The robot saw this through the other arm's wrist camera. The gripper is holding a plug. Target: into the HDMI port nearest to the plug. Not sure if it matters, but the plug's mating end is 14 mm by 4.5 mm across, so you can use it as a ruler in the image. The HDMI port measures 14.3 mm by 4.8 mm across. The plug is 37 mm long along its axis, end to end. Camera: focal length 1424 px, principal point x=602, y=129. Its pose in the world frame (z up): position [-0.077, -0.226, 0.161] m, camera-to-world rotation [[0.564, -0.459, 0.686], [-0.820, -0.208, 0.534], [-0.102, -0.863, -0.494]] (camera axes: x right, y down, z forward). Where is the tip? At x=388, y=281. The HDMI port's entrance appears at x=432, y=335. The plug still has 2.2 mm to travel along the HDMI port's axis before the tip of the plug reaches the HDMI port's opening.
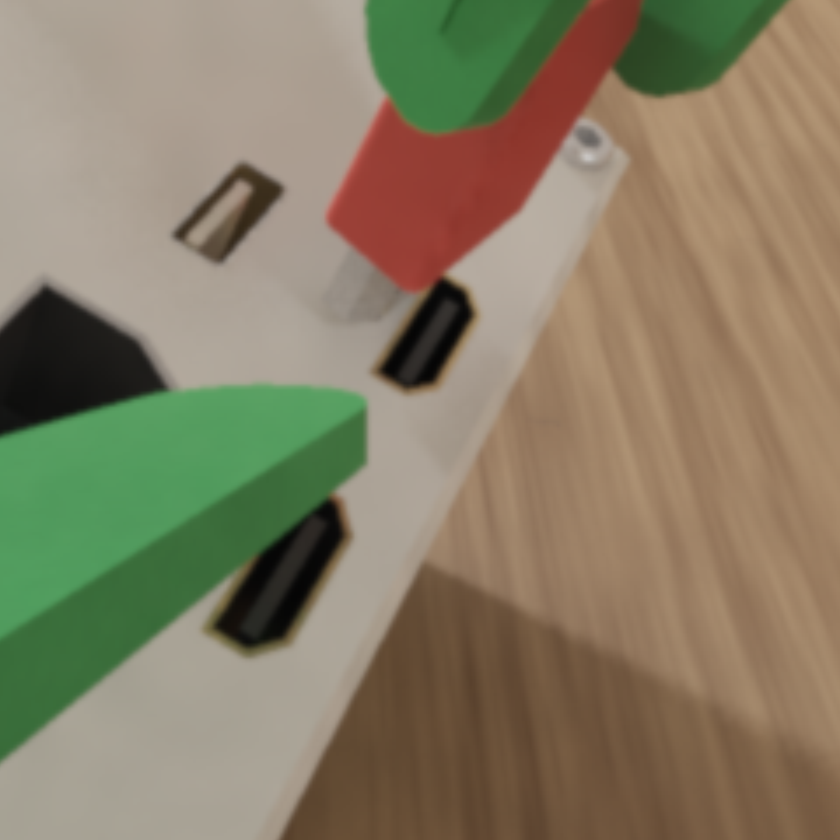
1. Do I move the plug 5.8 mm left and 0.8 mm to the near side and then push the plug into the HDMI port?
Not yet. That move goes the wrong way. Twist the plug 13 deg counterclockwise, as seen from its tail end. Move the plug 5.8 mm right and 0.8 mm to the near side. Then guide it straight in.

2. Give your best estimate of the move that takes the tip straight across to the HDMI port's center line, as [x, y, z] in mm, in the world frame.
[0.9, -4.8, -3.2]

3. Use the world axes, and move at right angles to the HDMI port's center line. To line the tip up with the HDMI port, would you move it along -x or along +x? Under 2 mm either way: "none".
none

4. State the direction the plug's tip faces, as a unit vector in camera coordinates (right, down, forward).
[-0.44, 0.69, 0.58]

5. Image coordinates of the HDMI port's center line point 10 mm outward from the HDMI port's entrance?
x=476, y=264

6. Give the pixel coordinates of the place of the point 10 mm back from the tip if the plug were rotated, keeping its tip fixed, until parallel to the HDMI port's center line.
x=430, y=207

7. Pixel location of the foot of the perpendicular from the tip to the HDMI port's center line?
x=441, y=319
